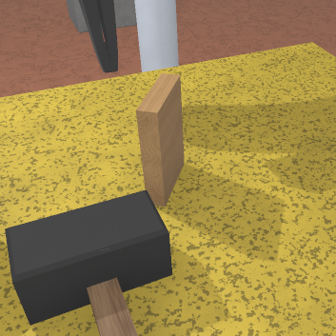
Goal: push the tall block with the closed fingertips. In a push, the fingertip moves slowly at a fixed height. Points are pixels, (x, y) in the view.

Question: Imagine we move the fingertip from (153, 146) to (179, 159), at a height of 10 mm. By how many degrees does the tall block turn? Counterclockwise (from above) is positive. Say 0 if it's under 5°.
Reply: -25
